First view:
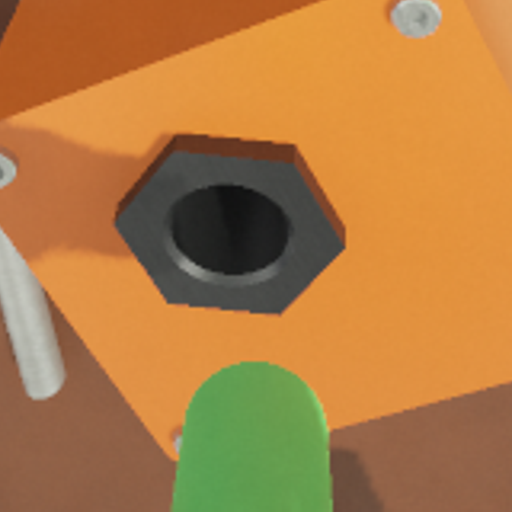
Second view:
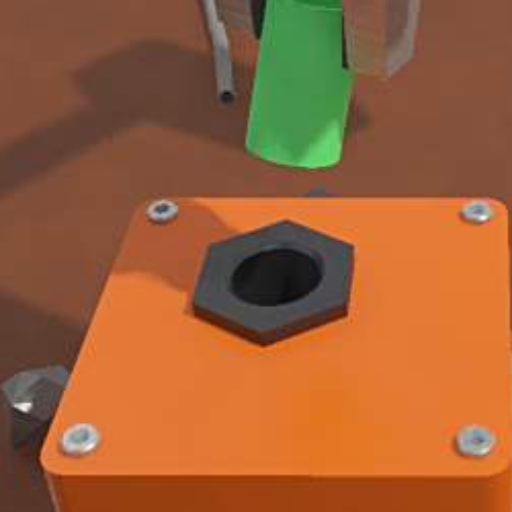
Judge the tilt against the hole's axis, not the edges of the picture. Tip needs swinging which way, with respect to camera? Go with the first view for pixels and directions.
Toward the camera.

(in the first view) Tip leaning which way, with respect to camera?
Away from the camera.

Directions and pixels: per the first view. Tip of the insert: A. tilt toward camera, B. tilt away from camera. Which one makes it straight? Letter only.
A

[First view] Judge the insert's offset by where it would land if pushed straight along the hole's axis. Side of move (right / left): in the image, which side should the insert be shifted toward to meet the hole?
Left

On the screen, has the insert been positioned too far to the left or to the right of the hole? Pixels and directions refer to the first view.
It has been positioned too far to the right.

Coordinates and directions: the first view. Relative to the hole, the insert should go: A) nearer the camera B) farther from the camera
B

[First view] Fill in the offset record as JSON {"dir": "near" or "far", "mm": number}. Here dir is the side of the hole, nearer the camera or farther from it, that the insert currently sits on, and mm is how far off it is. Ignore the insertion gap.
{"dir": "near", "mm": 2}
